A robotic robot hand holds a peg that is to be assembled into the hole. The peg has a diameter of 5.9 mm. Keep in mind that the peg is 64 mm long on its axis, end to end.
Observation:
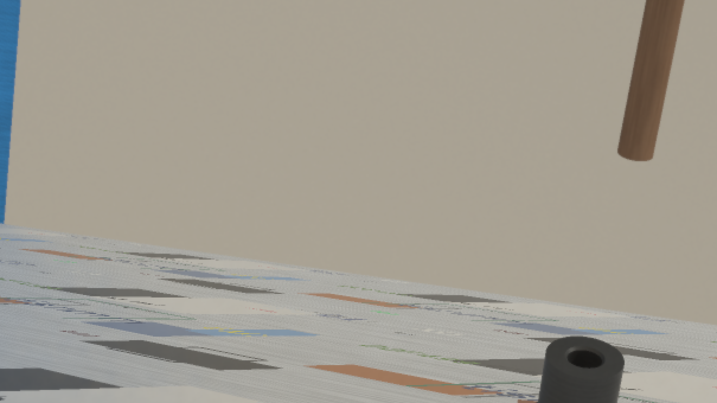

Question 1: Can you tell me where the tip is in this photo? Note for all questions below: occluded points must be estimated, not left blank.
(635, 153)
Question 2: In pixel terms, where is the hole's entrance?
(585, 357)
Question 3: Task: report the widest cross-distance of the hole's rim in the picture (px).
35 px
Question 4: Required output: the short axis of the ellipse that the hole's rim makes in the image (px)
18 px
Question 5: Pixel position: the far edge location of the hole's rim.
(586, 348)
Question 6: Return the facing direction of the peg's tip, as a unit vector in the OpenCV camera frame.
[-0.08, 0.87, 0.49]
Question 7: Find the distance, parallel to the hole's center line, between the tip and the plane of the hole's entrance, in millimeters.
42 mm
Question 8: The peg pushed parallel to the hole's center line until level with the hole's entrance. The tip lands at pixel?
(597, 367)
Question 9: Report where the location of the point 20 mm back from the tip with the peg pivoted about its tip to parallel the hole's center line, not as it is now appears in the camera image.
(654, 42)
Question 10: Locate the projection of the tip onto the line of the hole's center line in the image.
(620, 145)
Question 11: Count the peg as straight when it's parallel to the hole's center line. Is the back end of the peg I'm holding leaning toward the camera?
No.
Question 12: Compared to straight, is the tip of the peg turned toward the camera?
Yes
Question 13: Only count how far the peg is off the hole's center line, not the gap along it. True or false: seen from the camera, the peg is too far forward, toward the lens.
True
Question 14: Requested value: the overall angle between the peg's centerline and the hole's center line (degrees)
3 degrees
